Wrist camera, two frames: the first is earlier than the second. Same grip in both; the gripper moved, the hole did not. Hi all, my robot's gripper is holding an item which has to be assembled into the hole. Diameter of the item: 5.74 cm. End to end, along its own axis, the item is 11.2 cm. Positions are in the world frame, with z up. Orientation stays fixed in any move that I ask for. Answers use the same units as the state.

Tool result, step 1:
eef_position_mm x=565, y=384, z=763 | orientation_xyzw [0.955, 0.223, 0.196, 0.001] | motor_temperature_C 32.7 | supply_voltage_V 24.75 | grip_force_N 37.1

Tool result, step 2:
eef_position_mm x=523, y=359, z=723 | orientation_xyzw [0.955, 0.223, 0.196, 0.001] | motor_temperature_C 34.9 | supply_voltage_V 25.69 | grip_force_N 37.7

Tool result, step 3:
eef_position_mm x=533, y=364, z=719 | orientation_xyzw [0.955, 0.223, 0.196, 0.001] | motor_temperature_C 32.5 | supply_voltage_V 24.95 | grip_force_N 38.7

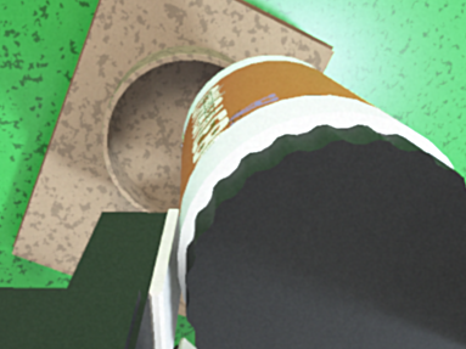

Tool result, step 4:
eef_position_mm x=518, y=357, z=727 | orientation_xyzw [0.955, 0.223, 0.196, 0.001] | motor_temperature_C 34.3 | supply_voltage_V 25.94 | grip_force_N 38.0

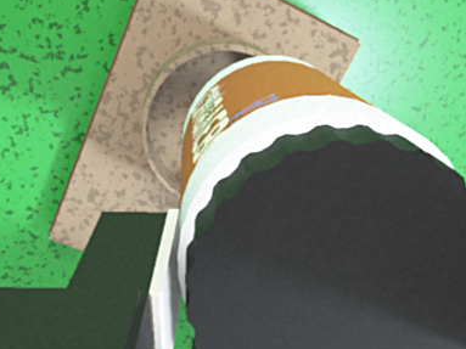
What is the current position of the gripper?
x=518, y=357, z=727
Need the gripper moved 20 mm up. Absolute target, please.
x=518, y=357, z=747
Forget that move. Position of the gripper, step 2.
x=523, y=359, z=723
